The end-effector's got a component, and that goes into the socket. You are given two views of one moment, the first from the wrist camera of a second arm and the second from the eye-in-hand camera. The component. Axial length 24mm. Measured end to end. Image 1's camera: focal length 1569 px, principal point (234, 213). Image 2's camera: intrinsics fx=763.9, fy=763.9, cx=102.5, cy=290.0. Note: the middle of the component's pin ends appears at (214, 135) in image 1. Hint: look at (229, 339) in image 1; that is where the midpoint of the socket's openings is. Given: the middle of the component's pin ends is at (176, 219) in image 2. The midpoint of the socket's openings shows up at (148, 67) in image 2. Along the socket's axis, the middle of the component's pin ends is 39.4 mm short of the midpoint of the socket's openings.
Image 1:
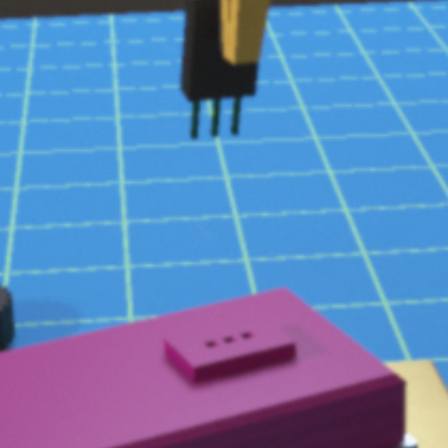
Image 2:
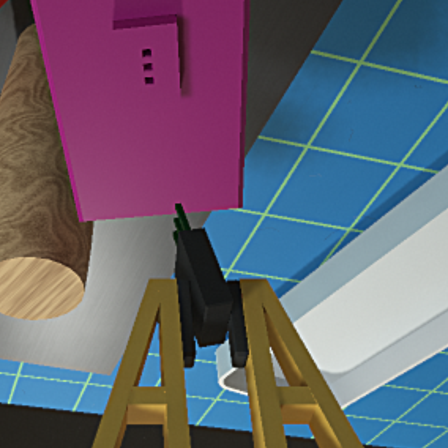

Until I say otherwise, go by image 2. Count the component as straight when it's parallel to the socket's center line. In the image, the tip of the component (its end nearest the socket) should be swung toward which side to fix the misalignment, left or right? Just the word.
right

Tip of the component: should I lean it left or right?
Right.

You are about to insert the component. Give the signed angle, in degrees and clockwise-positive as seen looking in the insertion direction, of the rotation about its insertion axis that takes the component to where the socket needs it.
-7°

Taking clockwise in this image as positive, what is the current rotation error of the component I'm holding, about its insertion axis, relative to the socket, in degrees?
+7°

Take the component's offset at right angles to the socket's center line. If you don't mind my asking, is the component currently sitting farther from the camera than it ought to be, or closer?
farther
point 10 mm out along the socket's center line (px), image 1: (228, 287)
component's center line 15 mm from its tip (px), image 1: (221, 53)
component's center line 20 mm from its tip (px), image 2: (208, 305)
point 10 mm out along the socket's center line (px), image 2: (150, 99)
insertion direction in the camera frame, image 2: [0.00, -0.81, 0.59]
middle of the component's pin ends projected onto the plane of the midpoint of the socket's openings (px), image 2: (165, 78)
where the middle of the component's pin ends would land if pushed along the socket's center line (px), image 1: (220, 351)

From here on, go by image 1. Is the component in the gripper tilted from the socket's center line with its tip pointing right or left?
left

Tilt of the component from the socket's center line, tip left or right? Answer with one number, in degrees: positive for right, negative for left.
-6
